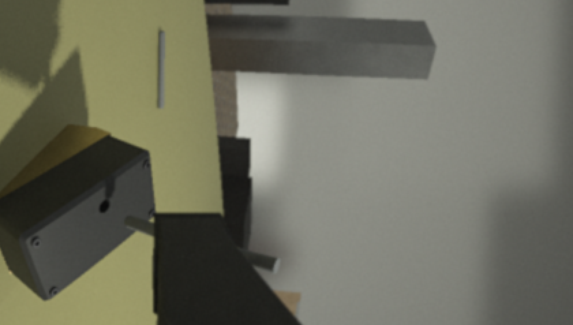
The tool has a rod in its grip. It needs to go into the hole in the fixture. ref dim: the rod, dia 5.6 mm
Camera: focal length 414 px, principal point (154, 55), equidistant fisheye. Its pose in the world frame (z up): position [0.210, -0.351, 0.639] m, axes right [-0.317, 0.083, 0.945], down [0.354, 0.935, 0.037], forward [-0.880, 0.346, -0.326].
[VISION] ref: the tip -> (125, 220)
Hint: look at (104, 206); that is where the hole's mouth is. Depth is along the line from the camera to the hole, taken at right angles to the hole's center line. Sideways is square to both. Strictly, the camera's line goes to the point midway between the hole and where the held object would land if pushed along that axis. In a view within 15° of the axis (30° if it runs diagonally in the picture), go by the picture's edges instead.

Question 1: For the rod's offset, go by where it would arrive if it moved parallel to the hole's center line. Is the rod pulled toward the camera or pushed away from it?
pushed
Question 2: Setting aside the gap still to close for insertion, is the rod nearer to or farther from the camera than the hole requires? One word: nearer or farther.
farther
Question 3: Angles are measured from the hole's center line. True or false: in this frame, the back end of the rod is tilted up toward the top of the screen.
True
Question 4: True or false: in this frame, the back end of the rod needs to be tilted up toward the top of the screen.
False
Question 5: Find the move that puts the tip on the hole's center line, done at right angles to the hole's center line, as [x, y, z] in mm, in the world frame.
[1.2, -3.2, -0.5]
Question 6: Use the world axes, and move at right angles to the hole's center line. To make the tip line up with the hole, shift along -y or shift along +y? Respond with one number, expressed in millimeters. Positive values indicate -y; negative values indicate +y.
3.2
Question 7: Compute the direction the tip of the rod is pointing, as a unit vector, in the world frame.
[-0.31, 0.13, -0.94]
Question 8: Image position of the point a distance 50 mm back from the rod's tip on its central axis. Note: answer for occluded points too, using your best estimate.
(233, 254)
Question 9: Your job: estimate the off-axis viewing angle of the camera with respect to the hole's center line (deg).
53°
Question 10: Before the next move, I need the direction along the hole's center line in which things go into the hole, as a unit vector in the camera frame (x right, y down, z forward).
[-0.77, -0.16, 0.62]
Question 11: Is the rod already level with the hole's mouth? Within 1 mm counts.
No
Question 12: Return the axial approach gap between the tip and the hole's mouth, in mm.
10.6 mm
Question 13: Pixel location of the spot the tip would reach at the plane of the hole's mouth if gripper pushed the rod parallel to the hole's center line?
(107, 210)
